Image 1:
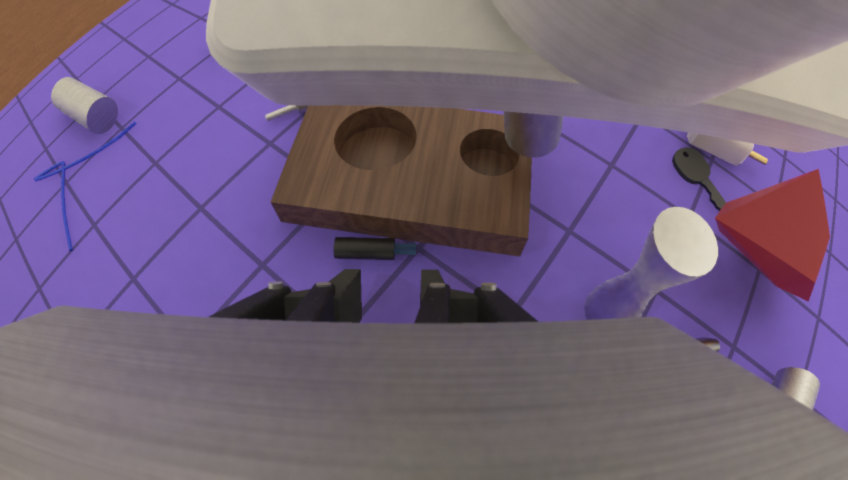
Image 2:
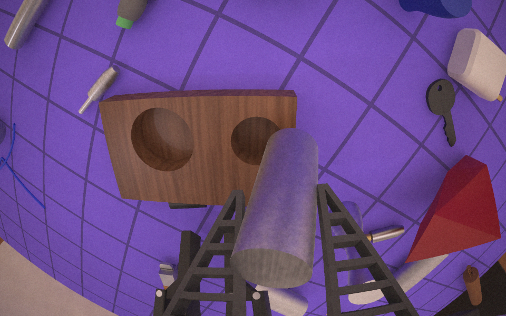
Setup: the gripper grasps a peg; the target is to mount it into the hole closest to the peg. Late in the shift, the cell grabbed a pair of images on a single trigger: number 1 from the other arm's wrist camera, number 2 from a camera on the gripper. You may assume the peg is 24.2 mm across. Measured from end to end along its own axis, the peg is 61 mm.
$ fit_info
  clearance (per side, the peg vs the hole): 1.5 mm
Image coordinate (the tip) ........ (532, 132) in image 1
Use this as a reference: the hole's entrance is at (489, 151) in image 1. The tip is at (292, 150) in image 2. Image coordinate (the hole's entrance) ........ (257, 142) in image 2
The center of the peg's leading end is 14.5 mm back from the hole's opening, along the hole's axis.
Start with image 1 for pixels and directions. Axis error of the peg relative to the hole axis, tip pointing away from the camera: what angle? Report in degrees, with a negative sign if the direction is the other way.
12
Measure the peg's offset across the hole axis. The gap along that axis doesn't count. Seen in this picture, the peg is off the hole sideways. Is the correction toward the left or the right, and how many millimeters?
Toward the left, 16.3 mm
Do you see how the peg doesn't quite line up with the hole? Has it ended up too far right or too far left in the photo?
It's ended up too far right.
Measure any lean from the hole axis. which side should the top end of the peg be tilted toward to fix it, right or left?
right
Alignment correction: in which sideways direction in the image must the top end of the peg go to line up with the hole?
Right
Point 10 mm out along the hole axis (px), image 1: (492, 137)
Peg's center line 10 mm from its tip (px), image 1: (533, 120)
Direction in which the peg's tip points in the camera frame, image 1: [0.18, 0.30, 0.94]
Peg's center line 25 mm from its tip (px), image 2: (286, 187)
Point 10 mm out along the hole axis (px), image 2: (256, 150)
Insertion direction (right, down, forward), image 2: [0.05, -0.45, 0.89]
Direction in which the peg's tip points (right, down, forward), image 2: [0.21, -0.60, 0.77]
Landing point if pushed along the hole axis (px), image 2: (289, 139)
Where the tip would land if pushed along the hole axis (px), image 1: (526, 153)
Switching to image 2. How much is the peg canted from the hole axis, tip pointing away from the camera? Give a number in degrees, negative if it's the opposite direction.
-10
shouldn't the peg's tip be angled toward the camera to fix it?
no
